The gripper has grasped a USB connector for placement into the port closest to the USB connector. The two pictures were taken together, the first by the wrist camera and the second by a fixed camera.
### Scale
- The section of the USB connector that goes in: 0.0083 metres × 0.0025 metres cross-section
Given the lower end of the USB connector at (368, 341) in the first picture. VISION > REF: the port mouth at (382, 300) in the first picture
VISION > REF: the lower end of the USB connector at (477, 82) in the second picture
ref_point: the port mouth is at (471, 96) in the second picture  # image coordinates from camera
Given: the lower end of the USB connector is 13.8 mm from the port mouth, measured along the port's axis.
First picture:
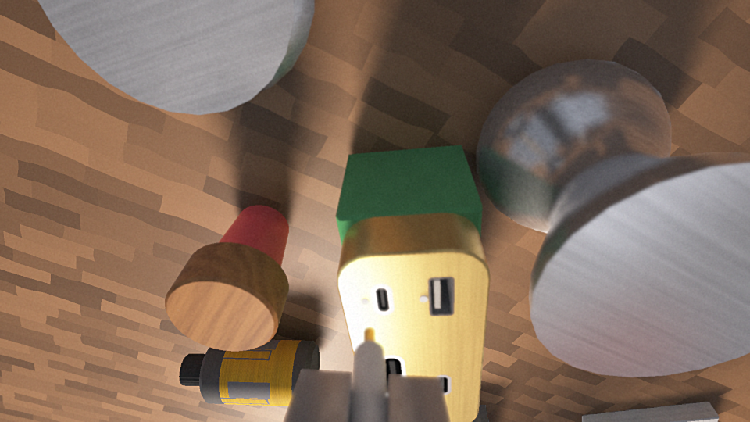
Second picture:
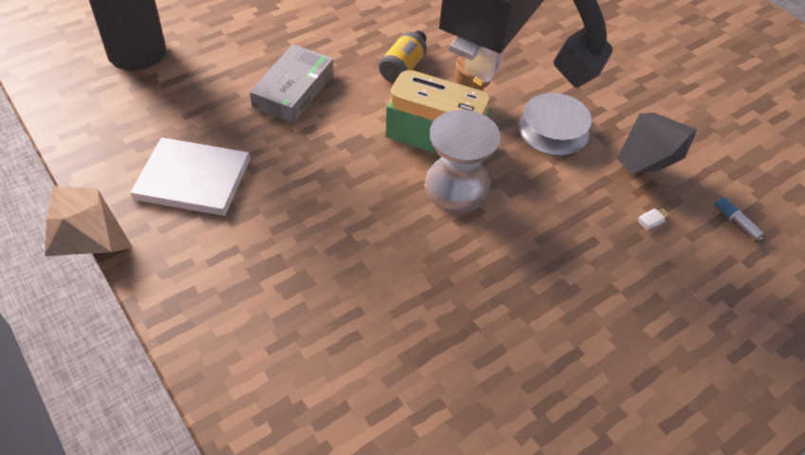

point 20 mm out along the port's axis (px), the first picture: (380, 376)
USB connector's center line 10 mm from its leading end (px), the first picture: (368, 379)
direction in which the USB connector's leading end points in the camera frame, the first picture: [-0.01, -0.37, 0.93]
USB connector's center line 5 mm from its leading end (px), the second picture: (479, 78)
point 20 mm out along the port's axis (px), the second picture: (474, 77)
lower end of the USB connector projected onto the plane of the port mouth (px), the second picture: (475, 95)
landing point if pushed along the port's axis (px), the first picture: (371, 293)

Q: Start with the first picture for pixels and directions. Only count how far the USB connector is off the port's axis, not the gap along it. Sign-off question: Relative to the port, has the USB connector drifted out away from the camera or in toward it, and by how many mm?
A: In toward the camera, 2 mm

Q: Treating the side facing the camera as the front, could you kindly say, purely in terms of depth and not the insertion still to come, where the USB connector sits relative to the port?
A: In front of it

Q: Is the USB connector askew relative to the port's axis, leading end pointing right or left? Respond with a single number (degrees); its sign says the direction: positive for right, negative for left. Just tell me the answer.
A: -2

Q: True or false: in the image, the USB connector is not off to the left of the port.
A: False

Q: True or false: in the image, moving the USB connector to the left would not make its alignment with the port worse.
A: False

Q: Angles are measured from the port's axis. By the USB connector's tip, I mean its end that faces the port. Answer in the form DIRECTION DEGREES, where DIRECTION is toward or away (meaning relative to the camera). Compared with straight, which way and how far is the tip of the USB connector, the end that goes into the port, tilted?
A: away 13

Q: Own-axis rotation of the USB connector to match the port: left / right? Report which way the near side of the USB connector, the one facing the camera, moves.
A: left

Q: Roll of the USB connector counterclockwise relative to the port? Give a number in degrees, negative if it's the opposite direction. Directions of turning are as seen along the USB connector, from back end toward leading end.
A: -8
